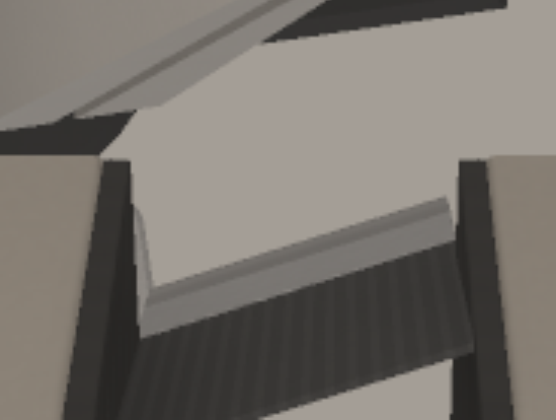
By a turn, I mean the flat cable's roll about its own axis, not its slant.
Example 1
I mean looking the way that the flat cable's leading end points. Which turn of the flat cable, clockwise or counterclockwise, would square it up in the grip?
Clockwise
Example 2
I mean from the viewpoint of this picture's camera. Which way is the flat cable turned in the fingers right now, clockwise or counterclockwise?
Counterclockwise
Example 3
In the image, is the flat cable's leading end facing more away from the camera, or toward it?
Away
